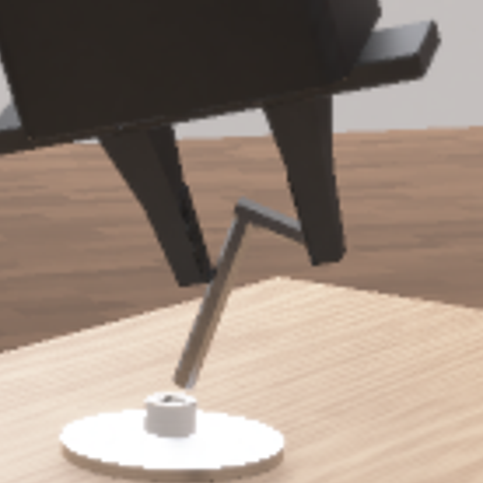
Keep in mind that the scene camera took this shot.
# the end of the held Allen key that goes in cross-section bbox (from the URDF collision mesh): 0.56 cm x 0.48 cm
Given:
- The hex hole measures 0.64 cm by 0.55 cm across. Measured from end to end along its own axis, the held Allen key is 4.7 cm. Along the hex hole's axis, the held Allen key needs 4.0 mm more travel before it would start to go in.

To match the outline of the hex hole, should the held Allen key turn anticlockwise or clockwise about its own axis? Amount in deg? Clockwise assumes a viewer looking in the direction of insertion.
Can't tell exactly from this view: probably between 64° clockwise and 3° anticlockwise. I'd look again from closer, or from another side.
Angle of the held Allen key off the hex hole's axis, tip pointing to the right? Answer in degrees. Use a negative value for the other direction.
-18
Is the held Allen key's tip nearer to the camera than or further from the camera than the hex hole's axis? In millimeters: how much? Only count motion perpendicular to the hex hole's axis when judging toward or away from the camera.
Unclear from this view: probably between 7.0 mm nearer and 7.0 mm further. A closer look or another angle would help.
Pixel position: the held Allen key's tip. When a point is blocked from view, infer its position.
(182, 385)
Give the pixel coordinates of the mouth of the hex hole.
(171, 399)
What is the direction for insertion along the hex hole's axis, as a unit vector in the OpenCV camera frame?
[-0.04, 0.98, 0.17]
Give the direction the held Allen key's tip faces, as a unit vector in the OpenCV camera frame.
[-0.35, 0.92, 0.19]
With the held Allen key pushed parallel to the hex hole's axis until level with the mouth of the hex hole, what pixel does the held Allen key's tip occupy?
(181, 402)
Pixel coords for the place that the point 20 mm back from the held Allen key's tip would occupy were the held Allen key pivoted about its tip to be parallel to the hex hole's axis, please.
(184, 301)
